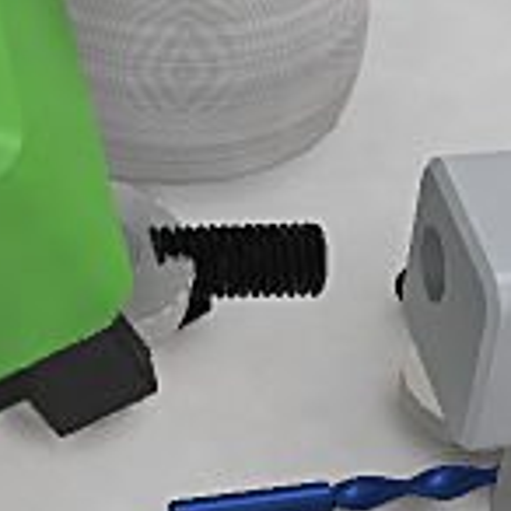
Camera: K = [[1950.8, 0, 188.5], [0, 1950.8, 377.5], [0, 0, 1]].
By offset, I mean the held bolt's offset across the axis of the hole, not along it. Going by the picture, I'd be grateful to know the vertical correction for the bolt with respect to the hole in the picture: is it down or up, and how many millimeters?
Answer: Down, 2.0 mm
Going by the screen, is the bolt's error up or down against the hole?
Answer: The error is up on the screen.
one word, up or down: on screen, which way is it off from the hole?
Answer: up
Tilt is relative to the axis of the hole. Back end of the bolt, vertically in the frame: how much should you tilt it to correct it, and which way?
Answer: 4°, down
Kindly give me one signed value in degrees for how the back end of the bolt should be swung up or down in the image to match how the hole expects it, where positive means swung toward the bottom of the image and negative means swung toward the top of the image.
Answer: +4°
